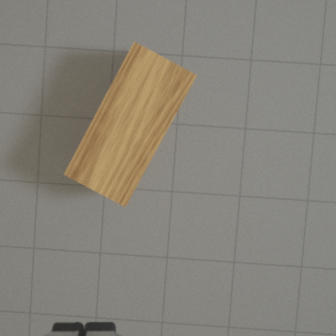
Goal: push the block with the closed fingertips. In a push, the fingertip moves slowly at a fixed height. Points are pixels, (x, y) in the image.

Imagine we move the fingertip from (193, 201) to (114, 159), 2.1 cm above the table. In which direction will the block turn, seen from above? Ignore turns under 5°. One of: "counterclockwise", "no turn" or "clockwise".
clockwise
